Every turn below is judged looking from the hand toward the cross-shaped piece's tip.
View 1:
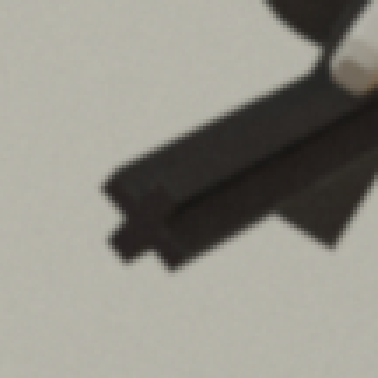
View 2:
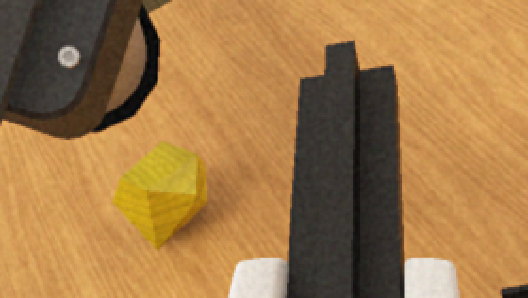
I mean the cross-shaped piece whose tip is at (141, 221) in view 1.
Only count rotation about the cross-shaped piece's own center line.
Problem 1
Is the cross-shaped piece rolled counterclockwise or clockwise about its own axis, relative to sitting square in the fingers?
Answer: counterclockwise
